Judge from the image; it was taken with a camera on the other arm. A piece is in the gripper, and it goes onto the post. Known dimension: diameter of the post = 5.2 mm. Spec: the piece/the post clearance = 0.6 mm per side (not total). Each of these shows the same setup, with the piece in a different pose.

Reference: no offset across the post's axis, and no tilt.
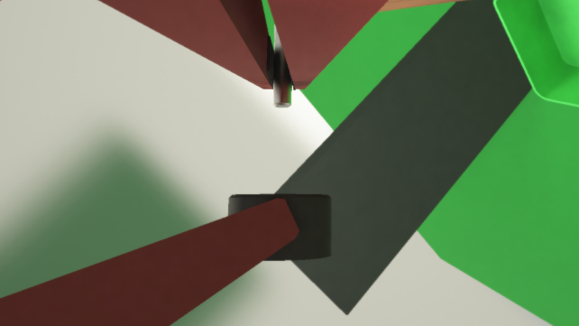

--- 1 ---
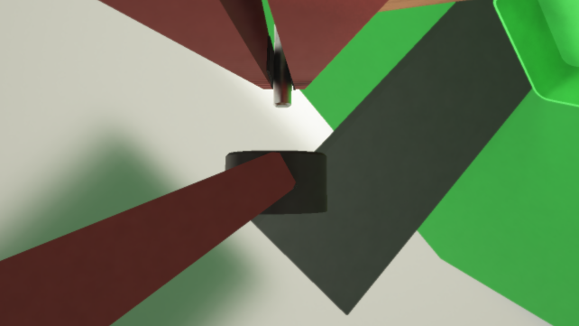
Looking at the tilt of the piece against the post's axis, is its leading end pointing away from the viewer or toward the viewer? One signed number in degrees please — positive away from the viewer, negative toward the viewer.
-1.9

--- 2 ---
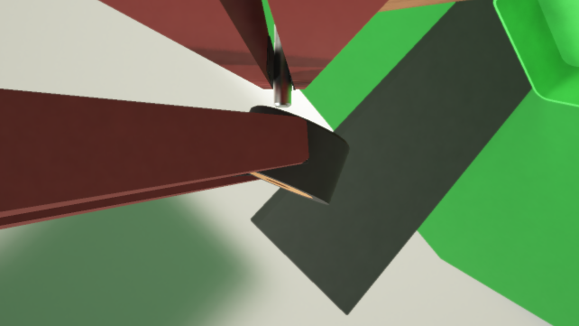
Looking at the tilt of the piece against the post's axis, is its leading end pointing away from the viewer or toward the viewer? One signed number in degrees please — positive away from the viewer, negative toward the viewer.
+1.4

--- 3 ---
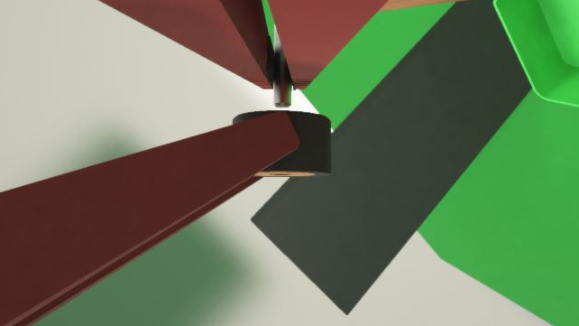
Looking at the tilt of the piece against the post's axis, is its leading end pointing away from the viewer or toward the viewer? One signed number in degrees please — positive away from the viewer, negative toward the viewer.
0.0

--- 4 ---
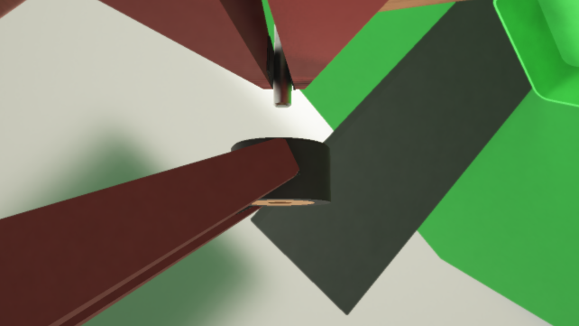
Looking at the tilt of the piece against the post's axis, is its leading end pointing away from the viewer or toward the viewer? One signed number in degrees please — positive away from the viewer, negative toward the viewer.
+4.1

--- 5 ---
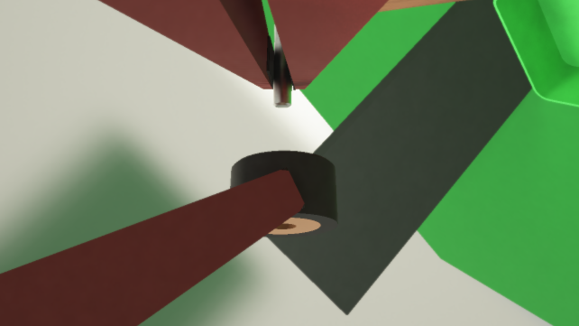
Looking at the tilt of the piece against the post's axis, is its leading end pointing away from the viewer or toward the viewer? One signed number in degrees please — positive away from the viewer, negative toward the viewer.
+14.8
